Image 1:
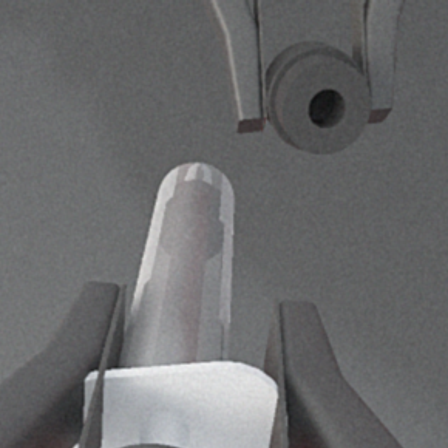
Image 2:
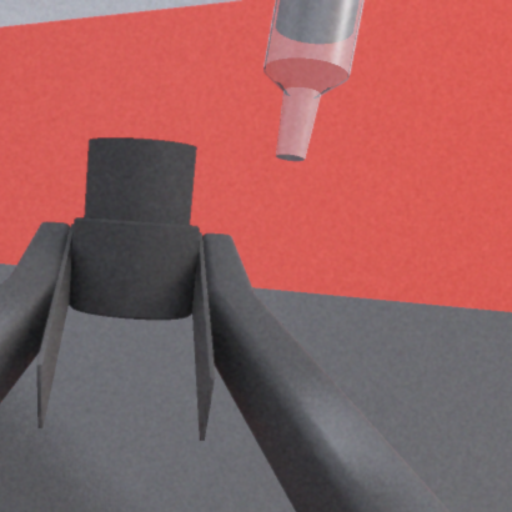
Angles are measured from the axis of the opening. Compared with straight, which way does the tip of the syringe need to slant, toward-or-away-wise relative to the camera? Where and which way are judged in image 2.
Away from the camera
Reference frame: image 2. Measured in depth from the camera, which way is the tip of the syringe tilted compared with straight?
Toward the camera
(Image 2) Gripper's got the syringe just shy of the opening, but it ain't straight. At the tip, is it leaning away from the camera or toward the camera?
Toward
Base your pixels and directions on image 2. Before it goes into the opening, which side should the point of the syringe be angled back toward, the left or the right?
It should be angled back toward the right.
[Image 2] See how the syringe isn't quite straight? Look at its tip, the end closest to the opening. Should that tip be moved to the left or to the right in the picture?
Right
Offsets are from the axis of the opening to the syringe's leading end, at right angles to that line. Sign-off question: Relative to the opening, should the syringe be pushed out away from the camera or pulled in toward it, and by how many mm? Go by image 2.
In toward the camera, 12 mm
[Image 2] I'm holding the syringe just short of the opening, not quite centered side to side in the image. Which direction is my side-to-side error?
Rightward.
